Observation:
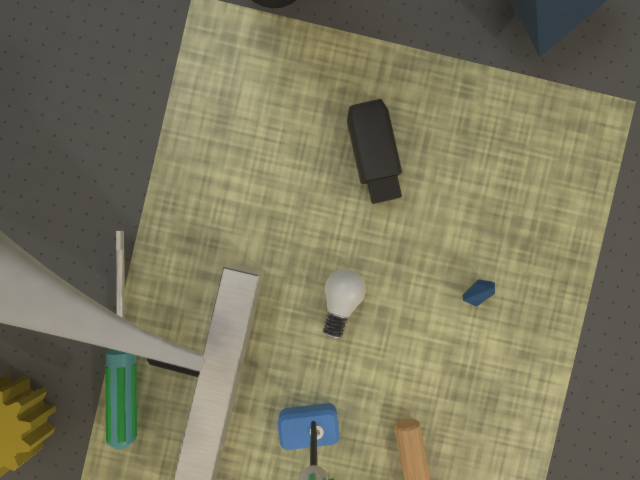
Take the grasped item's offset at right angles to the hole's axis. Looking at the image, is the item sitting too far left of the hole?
Yes
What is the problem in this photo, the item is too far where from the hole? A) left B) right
A
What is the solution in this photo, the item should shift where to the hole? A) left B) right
B
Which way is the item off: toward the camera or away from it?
Toward the camera, 7 mm.
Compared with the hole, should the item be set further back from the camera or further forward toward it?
Further back
